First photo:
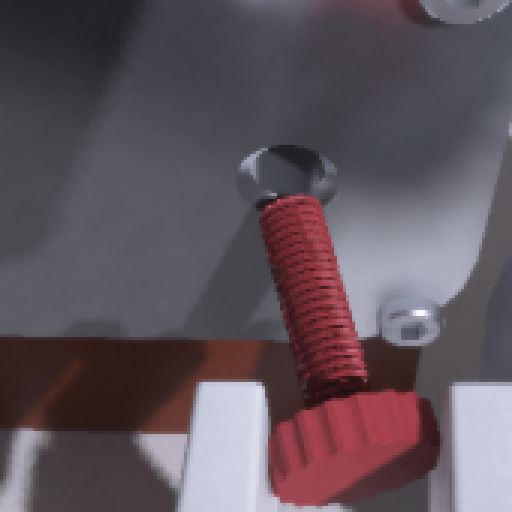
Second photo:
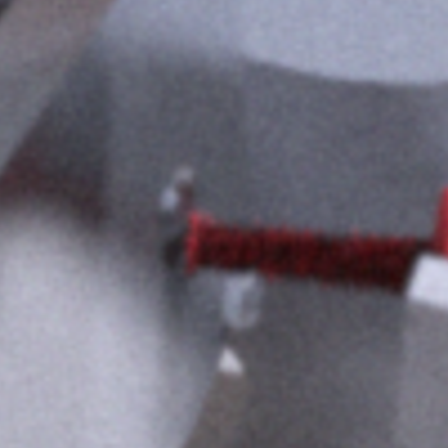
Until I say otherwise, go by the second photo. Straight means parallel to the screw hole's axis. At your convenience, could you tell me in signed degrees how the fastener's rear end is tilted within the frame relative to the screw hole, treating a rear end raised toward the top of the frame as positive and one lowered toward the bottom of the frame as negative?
+5.7°

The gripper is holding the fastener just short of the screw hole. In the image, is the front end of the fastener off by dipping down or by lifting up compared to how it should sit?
down

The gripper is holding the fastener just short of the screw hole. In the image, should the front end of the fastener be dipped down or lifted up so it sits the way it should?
up

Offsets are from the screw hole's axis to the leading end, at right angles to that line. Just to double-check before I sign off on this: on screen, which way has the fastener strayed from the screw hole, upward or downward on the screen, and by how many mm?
Downward, 2.0 mm

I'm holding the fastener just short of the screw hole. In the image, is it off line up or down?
down

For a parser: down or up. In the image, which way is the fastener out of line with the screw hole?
down

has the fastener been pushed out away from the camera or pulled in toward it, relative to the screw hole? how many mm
pushed out away from the camera, 2.3 mm

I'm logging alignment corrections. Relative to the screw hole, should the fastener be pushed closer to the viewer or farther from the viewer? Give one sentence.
It should be pushed closer to the viewer.

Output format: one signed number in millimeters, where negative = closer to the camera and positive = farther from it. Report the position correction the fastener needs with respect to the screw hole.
-2.3

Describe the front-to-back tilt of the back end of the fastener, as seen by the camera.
Leaning away from the camera

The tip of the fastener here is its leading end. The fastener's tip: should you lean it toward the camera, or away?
away

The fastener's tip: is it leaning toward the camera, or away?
toward
